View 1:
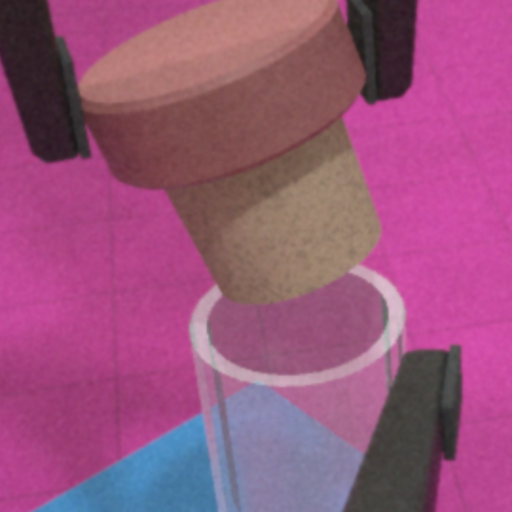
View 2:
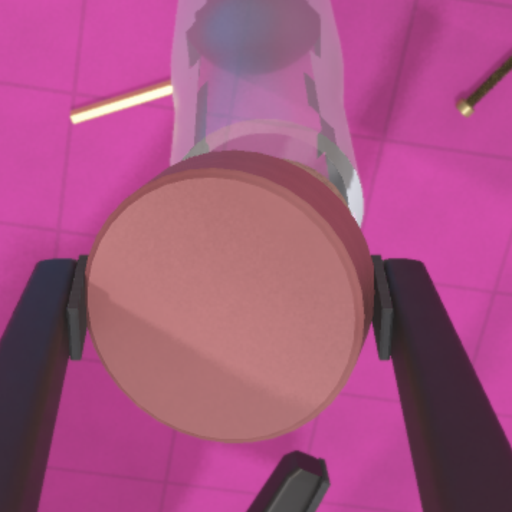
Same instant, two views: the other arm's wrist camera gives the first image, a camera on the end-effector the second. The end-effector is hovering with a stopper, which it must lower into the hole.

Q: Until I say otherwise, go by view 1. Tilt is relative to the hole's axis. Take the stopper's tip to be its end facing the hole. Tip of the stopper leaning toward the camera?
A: Yes
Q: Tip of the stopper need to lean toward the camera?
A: No
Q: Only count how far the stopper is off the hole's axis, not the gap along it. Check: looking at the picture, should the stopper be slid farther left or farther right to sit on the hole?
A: Farther left
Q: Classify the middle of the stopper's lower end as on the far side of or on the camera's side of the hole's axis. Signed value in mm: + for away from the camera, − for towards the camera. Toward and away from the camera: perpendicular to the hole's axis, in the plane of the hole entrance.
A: 1
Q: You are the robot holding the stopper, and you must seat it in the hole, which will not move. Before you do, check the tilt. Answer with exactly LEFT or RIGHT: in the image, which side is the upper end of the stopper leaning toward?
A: LEFT
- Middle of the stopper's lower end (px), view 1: (300, 254)
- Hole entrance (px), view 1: (298, 317)
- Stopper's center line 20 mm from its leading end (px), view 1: (245, 133)
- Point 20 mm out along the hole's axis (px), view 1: (287, 203)
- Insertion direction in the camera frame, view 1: [-0.03, 0.81, 0.58]
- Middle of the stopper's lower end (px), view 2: (275, 237)
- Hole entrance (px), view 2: (264, 209)
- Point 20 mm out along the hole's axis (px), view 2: (268, 272)
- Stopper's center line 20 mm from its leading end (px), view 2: (244, 277)
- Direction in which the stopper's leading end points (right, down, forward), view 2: [0.25, -0.24, 0.94]
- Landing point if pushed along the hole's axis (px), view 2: (273, 205)
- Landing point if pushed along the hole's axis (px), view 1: (305, 313)
